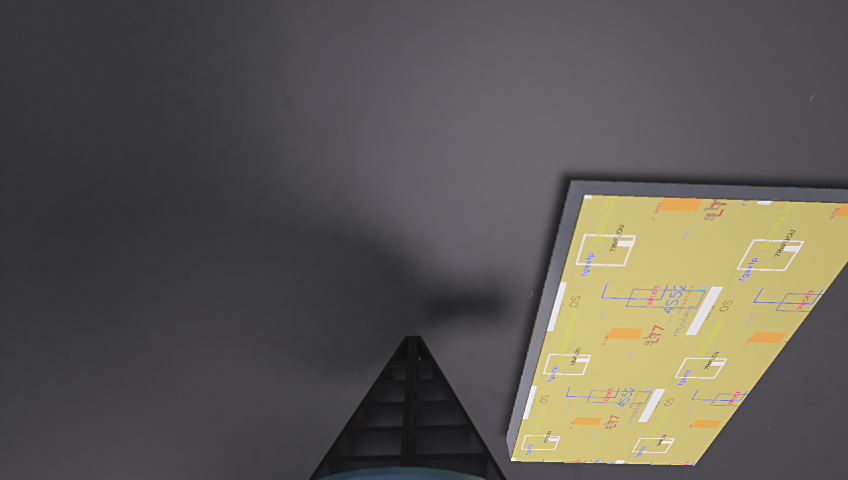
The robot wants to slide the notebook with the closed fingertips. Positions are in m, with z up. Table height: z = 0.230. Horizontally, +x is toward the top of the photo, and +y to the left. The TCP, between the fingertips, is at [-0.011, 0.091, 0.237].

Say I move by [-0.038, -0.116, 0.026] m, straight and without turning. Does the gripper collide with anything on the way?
No
